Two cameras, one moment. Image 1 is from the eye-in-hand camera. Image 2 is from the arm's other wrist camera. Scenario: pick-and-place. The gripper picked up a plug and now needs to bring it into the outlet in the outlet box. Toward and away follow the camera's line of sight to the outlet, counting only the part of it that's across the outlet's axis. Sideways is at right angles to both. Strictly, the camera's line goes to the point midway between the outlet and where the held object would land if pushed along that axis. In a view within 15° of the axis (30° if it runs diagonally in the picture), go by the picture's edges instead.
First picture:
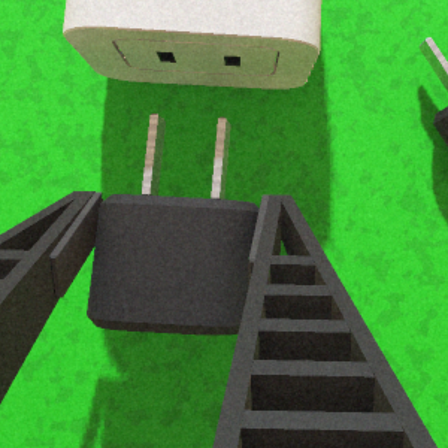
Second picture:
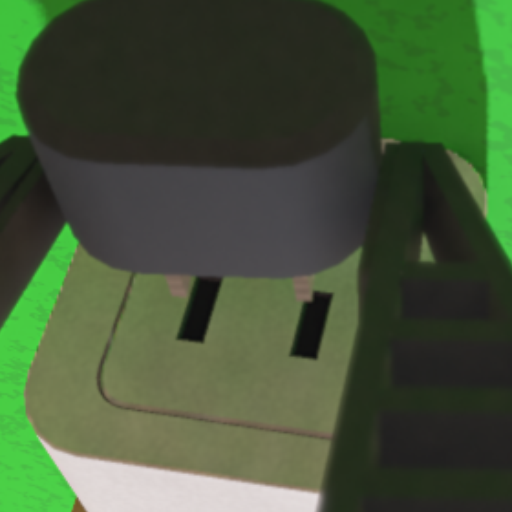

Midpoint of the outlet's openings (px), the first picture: (199, 59)
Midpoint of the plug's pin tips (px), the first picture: (191, 117)
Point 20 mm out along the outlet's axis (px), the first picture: (192, 161)
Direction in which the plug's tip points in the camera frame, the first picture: [0.05, -0.97, 0.22]
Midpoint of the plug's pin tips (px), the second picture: (246, 271)
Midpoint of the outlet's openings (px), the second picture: (255, 316)
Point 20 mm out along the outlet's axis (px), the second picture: (230, 227)
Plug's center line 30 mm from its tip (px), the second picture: (209, 116)
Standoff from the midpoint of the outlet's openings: 12 mm
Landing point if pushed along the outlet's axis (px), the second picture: (260, 321)
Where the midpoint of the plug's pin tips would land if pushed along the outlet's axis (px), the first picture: (195, 58)

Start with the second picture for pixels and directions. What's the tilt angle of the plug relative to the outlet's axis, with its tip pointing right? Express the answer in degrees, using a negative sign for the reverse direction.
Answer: -1

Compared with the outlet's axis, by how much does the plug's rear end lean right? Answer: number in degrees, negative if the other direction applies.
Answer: 1

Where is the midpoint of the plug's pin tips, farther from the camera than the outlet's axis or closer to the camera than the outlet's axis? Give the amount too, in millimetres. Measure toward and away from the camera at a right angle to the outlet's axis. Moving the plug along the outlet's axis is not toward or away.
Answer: Closer, 1 mm

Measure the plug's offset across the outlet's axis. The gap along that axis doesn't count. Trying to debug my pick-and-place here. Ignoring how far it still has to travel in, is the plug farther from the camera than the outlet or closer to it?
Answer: Closer

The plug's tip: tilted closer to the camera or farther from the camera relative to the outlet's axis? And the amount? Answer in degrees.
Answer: Farther, 1 deg

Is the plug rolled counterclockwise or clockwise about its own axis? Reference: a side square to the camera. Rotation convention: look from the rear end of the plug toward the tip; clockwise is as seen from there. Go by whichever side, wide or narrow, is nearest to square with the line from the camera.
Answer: Clockwise

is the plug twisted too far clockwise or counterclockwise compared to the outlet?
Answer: counterclockwise

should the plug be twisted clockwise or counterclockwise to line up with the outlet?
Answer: clockwise

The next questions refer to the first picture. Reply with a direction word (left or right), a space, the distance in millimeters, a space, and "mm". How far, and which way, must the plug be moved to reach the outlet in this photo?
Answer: right 1 mm

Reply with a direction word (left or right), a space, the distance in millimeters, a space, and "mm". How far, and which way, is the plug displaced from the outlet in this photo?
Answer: left 1 mm
